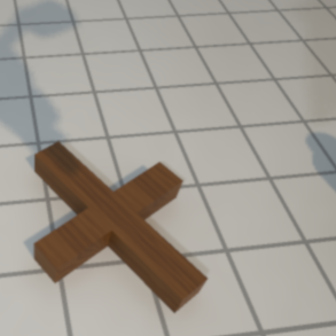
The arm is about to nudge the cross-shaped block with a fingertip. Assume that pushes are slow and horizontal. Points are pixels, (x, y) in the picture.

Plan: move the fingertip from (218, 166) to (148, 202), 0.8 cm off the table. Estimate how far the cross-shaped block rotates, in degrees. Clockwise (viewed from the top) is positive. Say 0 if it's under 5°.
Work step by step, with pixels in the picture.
In the picture, it goes mostly left.
The center of mass is at (110, 218).
The push's line passes through the center of mass.
Pushing left, through the center of mass, slides it with almost no turn.
Answer: 0
